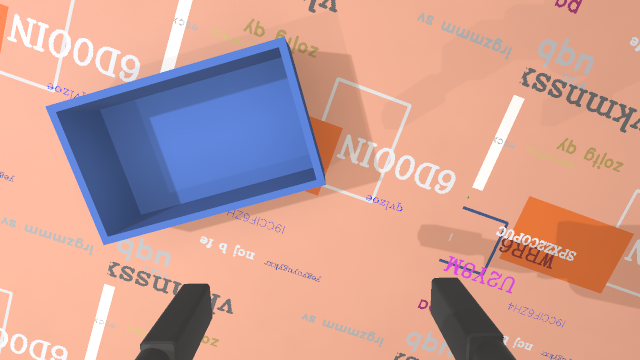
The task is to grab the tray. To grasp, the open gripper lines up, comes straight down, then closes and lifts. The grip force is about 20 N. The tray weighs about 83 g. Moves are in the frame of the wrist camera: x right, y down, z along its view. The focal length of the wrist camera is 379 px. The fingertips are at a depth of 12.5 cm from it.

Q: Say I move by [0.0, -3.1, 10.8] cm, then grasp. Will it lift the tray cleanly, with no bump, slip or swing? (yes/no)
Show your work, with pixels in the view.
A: Open fingertips: [261, 194] and [378, 192]
Their height above the table: 1.4 cm
Way in: a finger hits the tray at [252, 204].
Answer: no

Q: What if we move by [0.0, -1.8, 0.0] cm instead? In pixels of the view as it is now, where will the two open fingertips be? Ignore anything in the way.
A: [211, 245] and [430, 240]

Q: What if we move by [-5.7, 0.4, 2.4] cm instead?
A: [82, 291] and [266, 287]

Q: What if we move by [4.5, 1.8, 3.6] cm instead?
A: [341, 315] and [511, 311]
